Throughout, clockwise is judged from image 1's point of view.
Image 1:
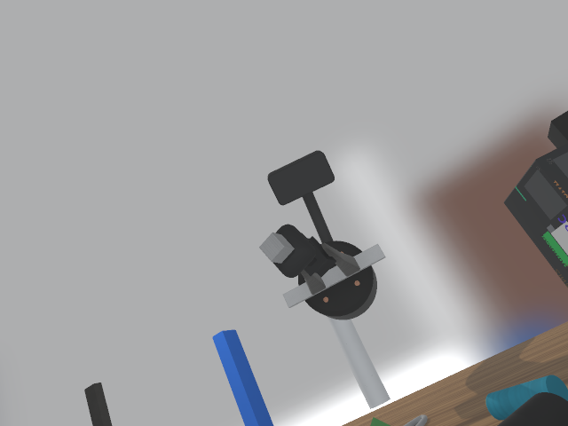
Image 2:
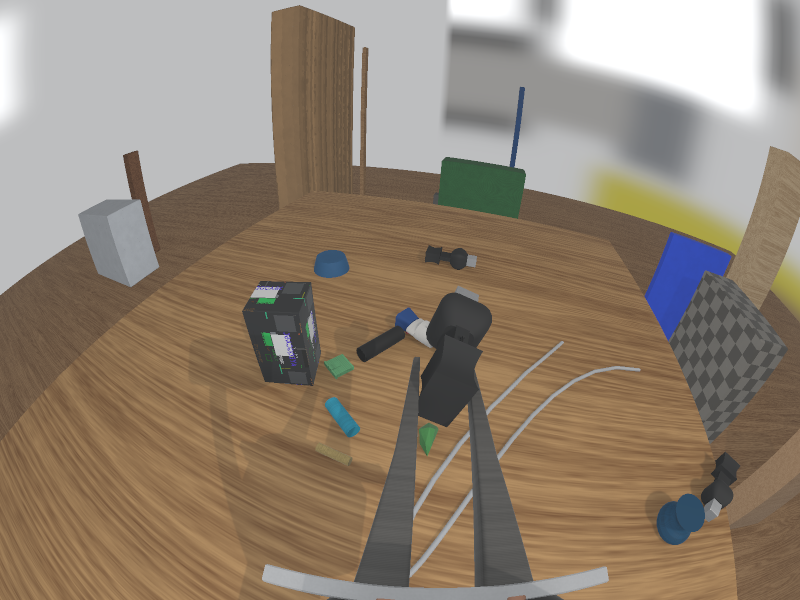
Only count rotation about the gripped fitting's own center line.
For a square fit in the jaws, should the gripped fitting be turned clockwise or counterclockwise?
clockwise
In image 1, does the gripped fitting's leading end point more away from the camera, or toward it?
toward
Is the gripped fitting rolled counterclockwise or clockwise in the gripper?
counterclockwise
